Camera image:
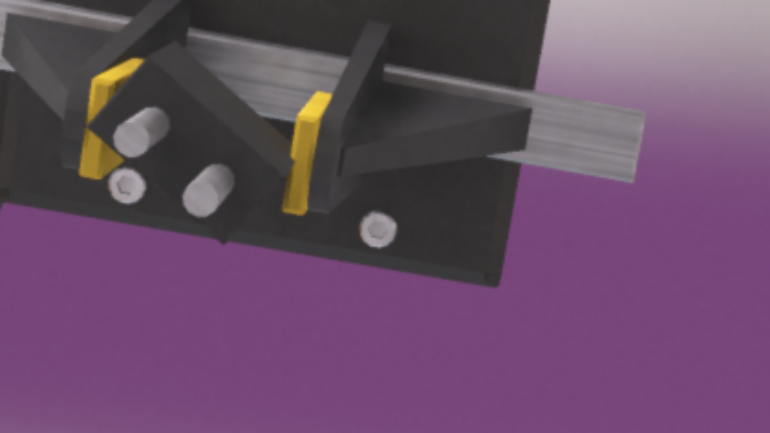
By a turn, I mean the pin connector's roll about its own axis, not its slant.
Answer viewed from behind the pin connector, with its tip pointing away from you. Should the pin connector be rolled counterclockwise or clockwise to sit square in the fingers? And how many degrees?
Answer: 31.9° clockwise
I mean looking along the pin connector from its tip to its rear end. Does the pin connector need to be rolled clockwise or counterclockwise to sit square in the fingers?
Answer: Counterclockwise
